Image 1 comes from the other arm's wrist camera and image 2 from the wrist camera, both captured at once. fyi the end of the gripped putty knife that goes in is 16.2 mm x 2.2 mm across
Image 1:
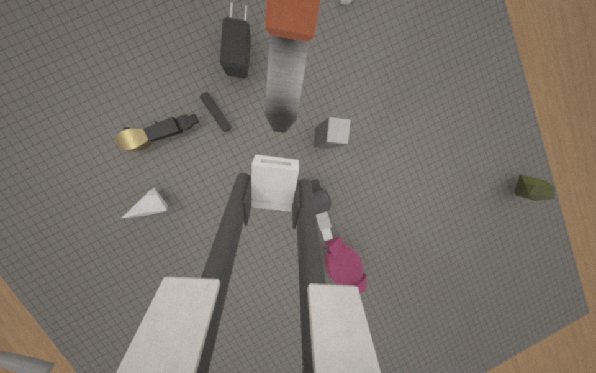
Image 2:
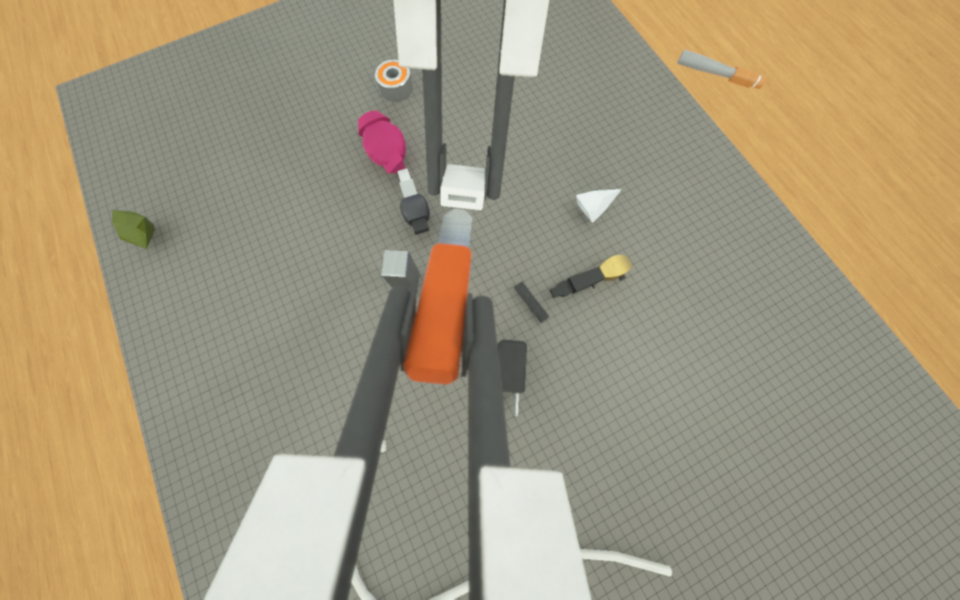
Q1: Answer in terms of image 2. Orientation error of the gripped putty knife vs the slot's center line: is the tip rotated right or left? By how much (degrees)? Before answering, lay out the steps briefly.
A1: Tip at [459, 210]
50 mm back along its center line: [449, 266]
If it were straight, that would be at [451, 266]
The difference has a component of 1.3 px left
At about 2.06 px/mm, that's 1.3 / 2.06 = 0.6 mm
Its tail end leans asin(0.6 / 50) = 1° that way, so its tip points right
=> right, 1 degree
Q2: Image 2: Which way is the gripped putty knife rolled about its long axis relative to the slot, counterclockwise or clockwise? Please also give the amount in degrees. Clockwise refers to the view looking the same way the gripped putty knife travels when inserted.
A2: counterclockwise, 2 degrees
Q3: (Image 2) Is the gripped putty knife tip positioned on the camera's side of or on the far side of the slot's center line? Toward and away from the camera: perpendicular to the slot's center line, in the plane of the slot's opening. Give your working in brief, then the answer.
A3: Image 2: tip at [459, 210], slot at [462, 198]
Image 1: tip at [279, 131], slot at [276, 162]
Let g be the gap along the axis, d the offset away from image 2's camera, and s the offset to the right in image 2
s ≈ -0.5 mm
In image 2 it looks 6.7 mm out along the axis: 0.5 g + 0.86 d = 6.7
In image 1 it looks 16.0 mm out along the axis: 0.88 g + 0.48 d + 0.05 s = 16.0
Solving: g = 20.4 mm, d = -4.1 mm
=> camera's side
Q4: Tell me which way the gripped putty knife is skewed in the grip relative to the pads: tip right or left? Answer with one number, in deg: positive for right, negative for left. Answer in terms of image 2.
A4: 3
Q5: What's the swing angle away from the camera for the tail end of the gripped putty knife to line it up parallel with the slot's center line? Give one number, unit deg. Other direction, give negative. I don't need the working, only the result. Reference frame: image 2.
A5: 0
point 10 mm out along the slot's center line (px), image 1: [277, 147]
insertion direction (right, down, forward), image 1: [-0.13, 0.81, 0.57]
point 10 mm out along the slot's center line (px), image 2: [460, 206]
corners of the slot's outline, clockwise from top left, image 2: [447, 193], [476, 197], [476, 203], [447, 200]
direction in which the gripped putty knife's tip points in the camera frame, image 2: [0.07, -0.73, 0.68]
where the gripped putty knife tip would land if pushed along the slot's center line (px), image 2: [462, 192]
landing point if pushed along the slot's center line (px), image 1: [276, 165]
